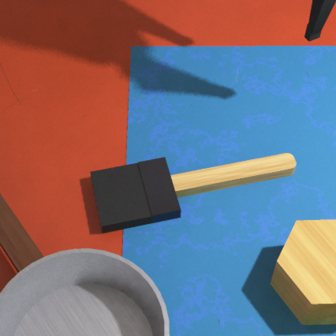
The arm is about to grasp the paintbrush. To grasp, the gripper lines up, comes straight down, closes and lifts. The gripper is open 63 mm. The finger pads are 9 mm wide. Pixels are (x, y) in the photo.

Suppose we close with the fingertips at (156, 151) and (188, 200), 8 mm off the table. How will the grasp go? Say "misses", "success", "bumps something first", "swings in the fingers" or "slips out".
success
